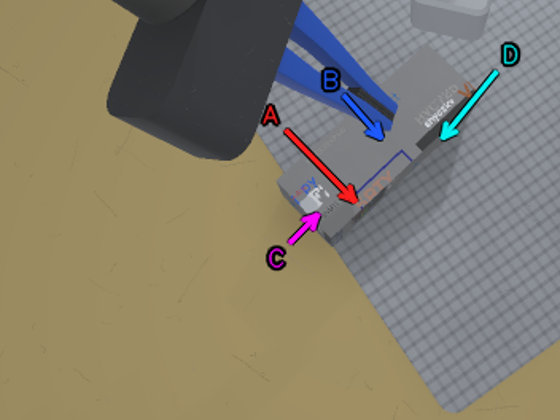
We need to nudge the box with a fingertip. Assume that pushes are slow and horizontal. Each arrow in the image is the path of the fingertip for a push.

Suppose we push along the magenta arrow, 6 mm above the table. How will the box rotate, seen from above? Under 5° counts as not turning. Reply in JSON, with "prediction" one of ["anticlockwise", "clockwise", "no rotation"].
{"prediction": "no rotation"}
